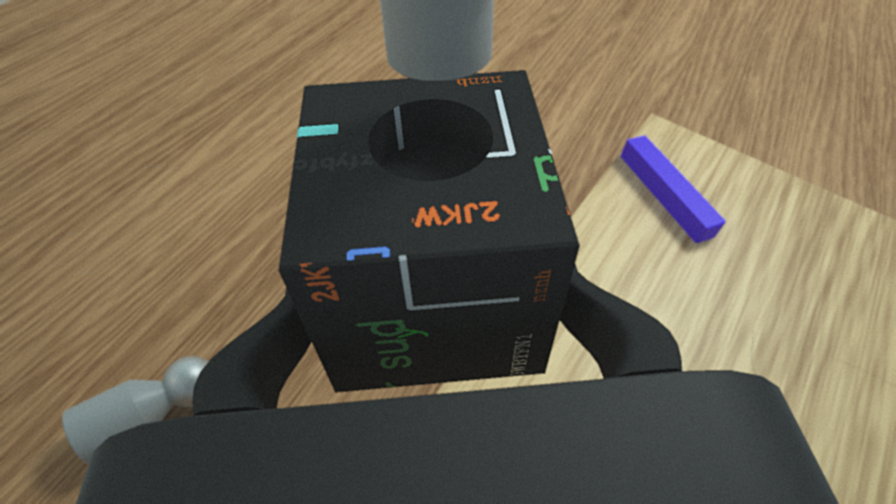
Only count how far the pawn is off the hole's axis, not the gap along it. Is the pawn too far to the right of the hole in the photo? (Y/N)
Y

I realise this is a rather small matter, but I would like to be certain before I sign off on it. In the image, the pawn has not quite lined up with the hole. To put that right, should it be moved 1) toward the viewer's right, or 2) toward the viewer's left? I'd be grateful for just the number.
2

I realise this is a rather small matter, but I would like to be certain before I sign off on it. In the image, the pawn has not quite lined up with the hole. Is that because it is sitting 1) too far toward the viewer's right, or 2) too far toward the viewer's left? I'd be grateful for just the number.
1

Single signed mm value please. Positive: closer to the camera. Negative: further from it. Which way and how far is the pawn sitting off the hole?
-6

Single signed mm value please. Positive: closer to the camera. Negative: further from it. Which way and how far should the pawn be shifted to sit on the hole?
6

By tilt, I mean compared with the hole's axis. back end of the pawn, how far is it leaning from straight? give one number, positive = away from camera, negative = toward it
+5°

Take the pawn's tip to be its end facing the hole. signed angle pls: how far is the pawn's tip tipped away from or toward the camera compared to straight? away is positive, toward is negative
-5°

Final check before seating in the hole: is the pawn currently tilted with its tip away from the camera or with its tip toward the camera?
It is tilted with its tip 5° toward the camera.
